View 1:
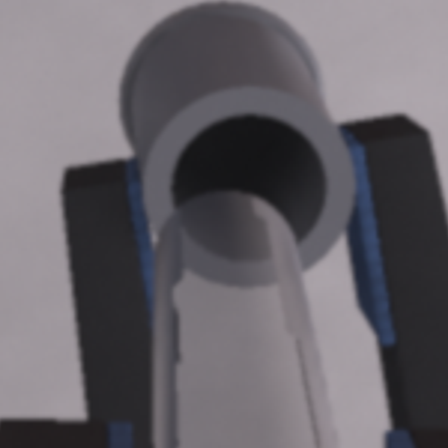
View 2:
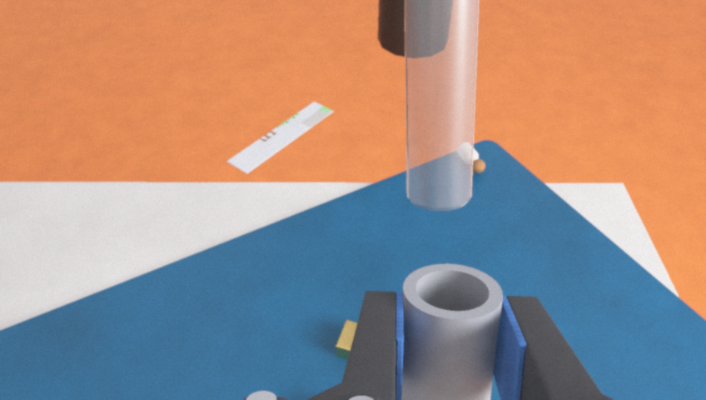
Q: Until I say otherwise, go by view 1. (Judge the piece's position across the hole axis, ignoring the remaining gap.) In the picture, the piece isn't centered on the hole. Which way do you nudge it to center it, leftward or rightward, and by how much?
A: Rightward, 4 mm
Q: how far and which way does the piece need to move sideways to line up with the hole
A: 4 mm right
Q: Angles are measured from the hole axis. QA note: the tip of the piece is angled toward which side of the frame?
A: Right
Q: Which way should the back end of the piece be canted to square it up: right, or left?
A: It should be canted right.
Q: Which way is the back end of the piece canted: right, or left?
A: It's canted left.
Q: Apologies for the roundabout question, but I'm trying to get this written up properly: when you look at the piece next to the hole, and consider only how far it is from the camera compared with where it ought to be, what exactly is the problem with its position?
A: It's too close to the camera
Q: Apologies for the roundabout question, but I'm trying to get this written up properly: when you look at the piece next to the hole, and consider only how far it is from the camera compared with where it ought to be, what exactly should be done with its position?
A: Move it farther from the camera
